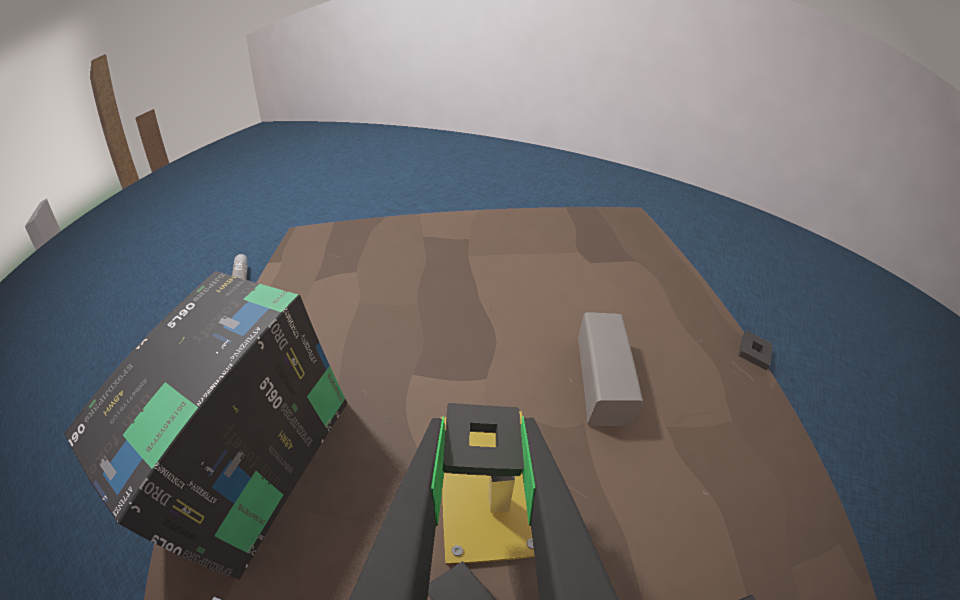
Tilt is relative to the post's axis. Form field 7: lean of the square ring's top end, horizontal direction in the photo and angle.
Right, 7°
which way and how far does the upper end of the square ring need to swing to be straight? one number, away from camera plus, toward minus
-6°
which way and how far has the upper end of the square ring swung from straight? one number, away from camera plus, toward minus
+6°
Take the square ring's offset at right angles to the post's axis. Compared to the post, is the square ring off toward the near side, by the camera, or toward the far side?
Toward the far side, 5.5 mm.
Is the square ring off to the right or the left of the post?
It's off to the left.
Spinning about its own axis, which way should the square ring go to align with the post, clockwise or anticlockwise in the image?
It should go anticlockwise.
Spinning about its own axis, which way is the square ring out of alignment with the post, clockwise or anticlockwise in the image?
It's out clockwise.
